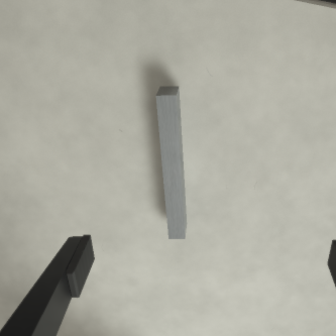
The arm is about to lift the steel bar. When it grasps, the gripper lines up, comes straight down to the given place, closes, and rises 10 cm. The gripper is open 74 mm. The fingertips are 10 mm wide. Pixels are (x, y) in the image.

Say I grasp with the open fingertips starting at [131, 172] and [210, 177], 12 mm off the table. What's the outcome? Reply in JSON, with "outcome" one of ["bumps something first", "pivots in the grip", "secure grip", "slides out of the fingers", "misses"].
{"outcome": "secure grip"}
